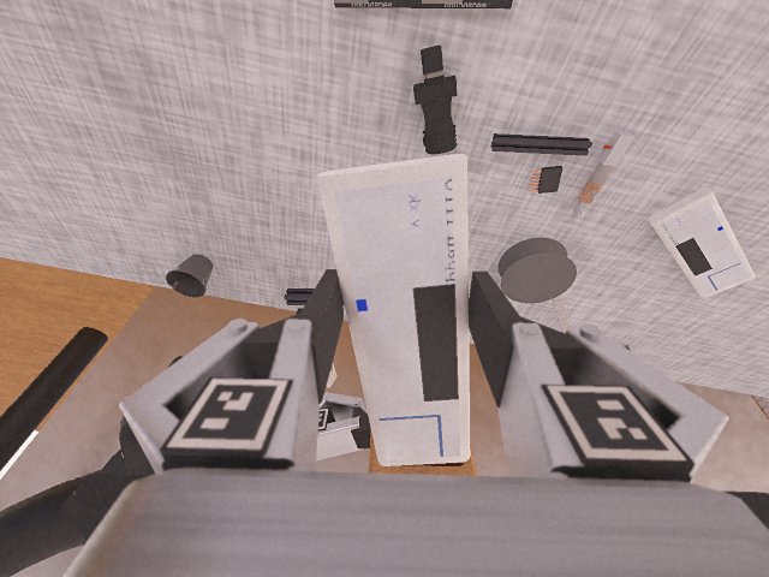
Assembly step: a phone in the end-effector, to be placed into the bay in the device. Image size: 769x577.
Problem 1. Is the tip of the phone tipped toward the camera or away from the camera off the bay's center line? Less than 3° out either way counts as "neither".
Toward
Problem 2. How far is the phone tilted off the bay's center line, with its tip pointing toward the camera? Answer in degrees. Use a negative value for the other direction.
4.1
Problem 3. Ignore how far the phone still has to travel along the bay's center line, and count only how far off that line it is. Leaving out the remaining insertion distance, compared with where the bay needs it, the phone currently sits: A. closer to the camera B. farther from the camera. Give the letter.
A
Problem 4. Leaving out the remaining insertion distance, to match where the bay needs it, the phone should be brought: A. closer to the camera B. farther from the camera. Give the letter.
B
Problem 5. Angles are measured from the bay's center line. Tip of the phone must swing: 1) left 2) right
1
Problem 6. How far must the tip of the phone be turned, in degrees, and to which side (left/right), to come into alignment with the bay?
7.4 degrees, left
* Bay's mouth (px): x=421, y=454
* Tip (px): x=423, y=454
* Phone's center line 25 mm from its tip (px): x=419, y=419
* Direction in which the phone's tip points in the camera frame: [0.13, 0.88, 0.46]
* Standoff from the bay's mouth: 12.7 mm
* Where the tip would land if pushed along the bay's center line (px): x=422, y=468
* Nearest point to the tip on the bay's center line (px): x=422, y=440
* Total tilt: 8.4°
